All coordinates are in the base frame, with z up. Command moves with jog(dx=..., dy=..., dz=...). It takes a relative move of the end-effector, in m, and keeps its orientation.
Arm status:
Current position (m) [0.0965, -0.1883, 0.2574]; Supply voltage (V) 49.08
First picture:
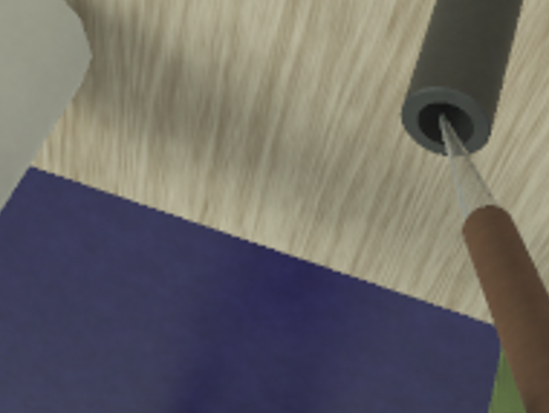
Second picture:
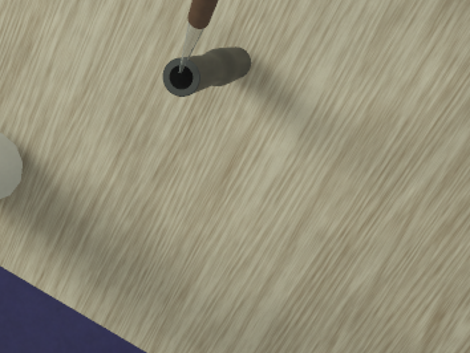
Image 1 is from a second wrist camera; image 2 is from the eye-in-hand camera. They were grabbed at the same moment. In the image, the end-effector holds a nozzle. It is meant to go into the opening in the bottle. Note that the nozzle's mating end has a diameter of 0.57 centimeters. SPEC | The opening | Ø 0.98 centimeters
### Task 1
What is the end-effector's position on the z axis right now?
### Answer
0.2574 m
